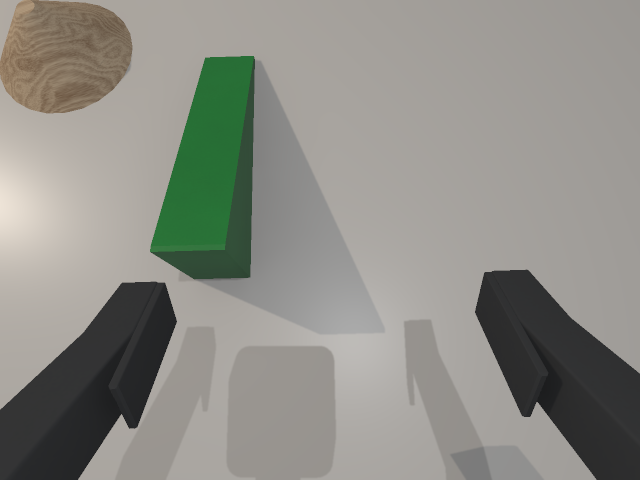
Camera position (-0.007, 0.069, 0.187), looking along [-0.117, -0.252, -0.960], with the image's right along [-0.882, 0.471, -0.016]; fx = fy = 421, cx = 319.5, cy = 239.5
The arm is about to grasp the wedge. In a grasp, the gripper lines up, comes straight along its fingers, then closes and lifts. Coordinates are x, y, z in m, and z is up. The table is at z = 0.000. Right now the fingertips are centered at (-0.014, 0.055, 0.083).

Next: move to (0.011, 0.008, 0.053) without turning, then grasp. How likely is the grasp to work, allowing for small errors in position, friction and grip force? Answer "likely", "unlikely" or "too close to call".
too close to call

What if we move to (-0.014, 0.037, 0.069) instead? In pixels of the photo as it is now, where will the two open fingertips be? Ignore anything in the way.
(164, 251) and (425, 243)

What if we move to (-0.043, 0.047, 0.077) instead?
(265, 226) and (542, 216)

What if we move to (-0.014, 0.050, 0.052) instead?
(199, 300) and (436, 293)
